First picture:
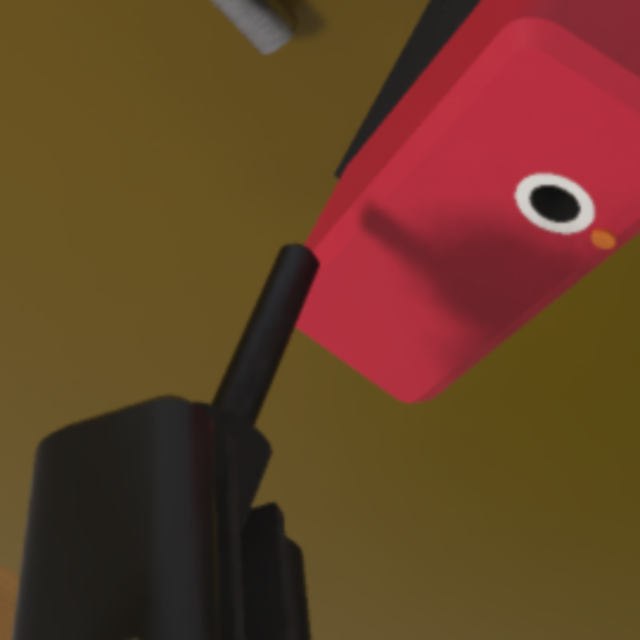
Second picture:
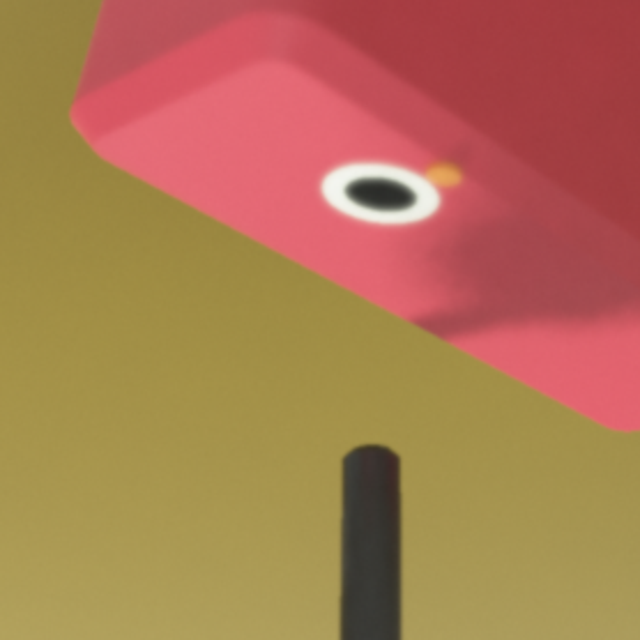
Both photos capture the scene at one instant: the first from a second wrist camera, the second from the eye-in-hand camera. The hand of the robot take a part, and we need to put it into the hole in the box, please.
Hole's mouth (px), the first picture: (554,203)
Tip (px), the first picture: (301,253)
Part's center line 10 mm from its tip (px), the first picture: (261,346)
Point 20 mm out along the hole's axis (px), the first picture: (495,390)
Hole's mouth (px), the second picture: (380,194)
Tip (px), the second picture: (371,451)
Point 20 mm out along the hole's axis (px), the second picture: (329,538)
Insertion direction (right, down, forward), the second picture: [0.10, -0.84, 0.53]
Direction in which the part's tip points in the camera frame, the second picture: [-0.03, -0.85, 0.53]
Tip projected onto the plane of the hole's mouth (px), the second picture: (386,343)
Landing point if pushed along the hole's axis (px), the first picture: (333,195)
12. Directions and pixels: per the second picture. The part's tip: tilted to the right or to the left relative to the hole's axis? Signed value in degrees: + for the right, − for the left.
-7
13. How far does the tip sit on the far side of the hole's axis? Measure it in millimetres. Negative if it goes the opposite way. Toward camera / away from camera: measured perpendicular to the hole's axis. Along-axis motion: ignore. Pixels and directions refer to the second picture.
+22
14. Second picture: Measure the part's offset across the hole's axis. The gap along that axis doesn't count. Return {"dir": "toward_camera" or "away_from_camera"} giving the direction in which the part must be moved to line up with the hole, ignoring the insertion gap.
{"dir": "toward_camera"}
